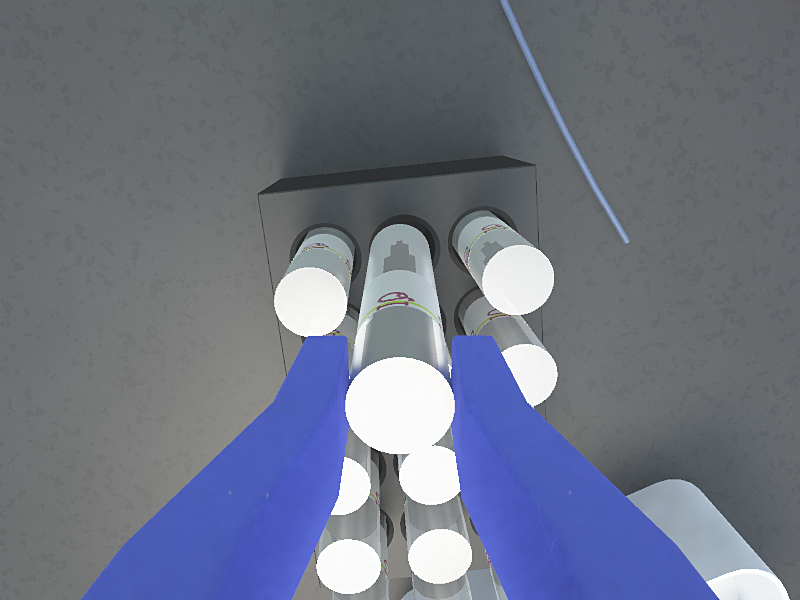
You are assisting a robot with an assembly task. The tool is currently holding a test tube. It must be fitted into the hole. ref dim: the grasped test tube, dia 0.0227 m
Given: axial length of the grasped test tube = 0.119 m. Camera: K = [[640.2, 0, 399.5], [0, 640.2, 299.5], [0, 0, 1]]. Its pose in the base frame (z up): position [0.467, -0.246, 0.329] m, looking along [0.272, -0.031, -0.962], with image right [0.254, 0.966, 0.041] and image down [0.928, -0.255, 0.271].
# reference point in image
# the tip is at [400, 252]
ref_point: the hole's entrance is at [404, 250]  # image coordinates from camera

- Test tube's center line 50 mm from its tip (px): [400, 295]
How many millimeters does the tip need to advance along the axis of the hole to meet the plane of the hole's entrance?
Unclear from nearly end-on: about 3 to 31 mm. A look from the side would help.
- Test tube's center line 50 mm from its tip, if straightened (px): [406, 284]
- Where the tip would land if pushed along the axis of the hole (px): [398, 243]
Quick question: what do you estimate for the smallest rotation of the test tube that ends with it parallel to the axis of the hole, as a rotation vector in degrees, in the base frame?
[-3, -3, 0]
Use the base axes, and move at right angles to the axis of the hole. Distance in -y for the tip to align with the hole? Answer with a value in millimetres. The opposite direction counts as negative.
-1.9
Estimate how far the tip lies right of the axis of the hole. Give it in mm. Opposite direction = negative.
-2.7
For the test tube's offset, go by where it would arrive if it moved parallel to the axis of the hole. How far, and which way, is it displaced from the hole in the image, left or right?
2.7 mm left
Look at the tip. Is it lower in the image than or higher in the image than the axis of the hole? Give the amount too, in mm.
Higher, 2.9 mm
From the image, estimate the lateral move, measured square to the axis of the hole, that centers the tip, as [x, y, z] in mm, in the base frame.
[3.5, 1.9, 0.0]
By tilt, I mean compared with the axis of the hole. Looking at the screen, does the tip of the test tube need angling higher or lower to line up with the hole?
Lower
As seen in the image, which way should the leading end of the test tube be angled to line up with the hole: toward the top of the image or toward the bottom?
bottom
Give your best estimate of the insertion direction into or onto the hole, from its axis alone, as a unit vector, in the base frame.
[0.00, 0.00, -1.00]
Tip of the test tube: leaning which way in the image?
Right
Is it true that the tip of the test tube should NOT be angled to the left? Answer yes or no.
no
